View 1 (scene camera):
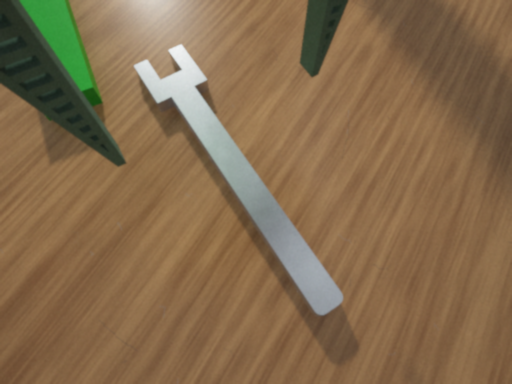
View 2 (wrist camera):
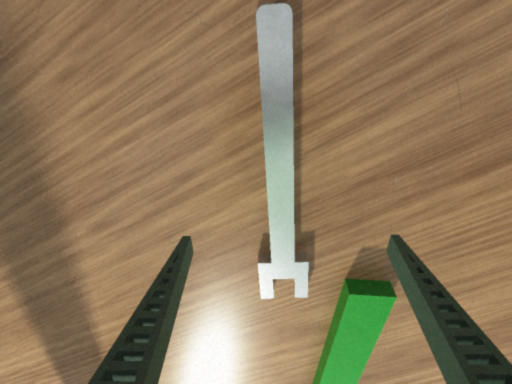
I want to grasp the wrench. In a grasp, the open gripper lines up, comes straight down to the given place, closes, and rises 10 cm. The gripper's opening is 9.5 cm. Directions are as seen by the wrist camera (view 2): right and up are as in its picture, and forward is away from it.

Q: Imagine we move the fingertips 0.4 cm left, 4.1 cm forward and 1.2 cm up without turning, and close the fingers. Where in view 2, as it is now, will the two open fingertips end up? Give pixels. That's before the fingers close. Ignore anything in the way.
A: [199, 214] and [353, 213]

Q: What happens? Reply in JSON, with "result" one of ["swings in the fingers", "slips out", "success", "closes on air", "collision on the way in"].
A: {"result": "closes on air"}
